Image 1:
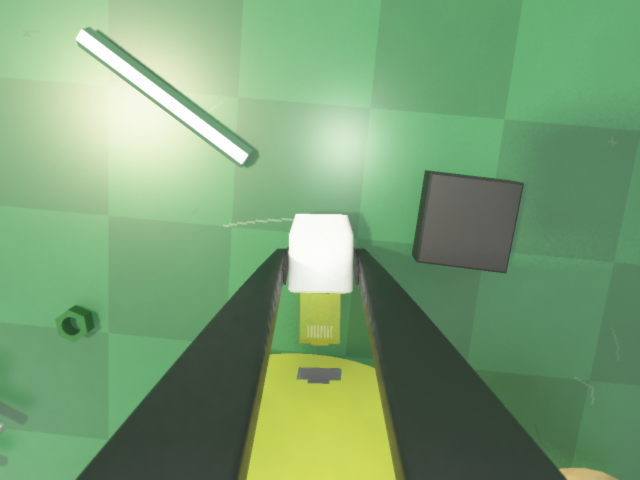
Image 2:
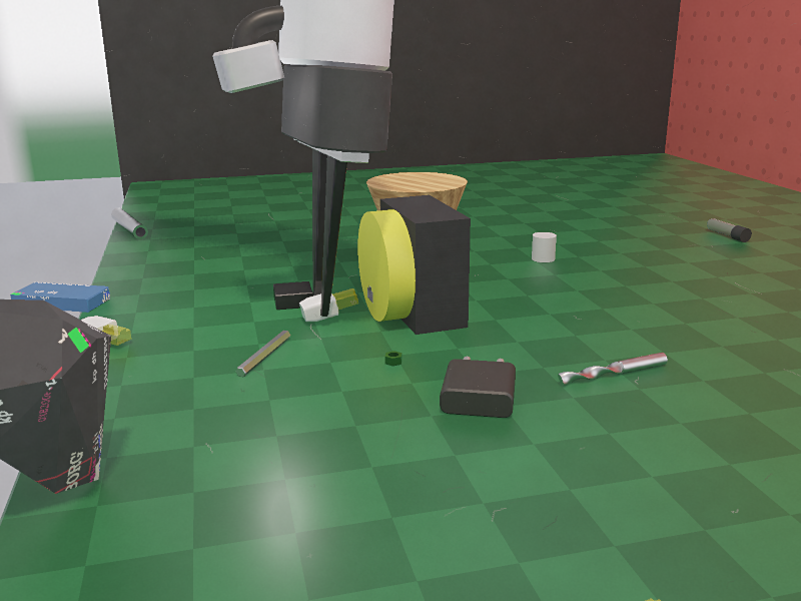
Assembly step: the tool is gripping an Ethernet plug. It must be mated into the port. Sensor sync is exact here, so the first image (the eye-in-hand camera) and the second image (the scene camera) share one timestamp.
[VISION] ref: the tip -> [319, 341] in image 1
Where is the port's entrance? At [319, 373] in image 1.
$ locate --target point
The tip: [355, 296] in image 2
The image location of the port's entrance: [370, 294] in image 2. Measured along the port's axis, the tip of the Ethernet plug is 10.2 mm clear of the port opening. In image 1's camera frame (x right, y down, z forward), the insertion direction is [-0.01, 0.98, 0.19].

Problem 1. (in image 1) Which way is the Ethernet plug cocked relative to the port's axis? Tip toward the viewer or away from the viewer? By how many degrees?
10° toward
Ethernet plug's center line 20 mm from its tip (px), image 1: [320, 273]
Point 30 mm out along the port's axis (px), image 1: [319, 276]
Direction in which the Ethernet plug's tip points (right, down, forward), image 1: [-0.02, 1.00, 0.02]
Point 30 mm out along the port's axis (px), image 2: [327, 300]
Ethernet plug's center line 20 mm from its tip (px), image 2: [327, 305]
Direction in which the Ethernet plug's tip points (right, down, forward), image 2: [0.93, -0.28, 0.23]
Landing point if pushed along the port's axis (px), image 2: [370, 295]
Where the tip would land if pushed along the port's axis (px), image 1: [319, 373]
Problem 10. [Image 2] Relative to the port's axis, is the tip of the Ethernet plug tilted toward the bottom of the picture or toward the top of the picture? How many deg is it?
9° up
